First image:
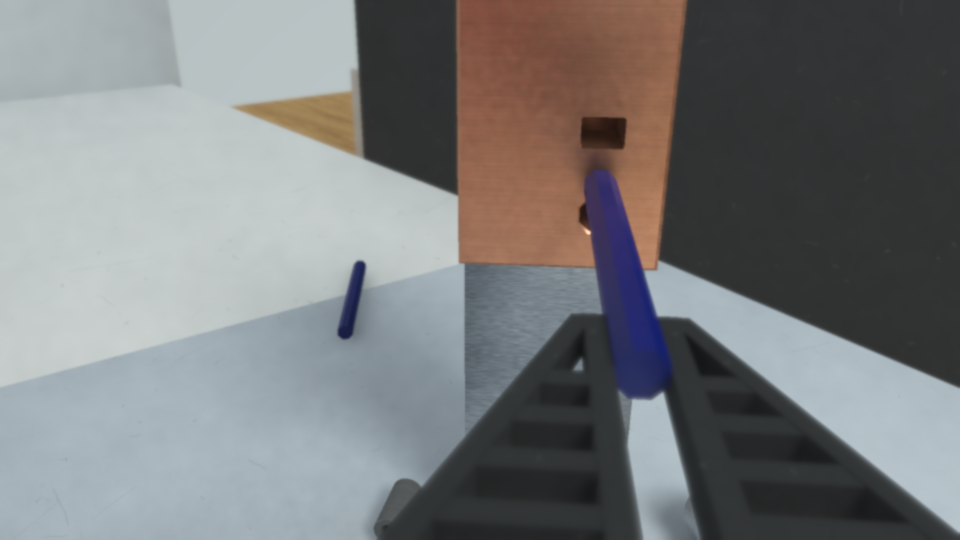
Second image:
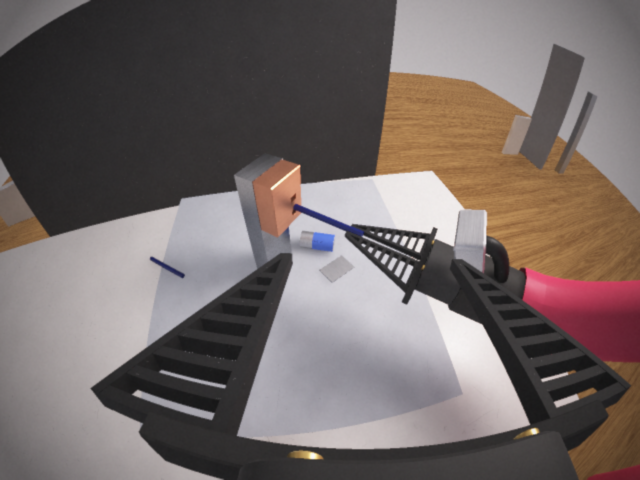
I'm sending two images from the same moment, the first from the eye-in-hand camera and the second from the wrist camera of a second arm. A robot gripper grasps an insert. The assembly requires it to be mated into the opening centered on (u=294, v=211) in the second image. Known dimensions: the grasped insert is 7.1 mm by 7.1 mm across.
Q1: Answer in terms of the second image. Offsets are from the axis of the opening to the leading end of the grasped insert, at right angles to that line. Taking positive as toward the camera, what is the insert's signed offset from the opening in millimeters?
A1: +5.7 mm
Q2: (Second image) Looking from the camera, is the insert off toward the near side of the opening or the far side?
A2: Near side
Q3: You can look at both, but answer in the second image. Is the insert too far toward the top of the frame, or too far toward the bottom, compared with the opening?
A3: Too far toward the top
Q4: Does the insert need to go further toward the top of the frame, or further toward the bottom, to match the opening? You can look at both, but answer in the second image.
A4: Further toward the bottom
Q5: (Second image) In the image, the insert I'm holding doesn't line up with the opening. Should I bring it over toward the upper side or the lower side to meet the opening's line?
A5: lower
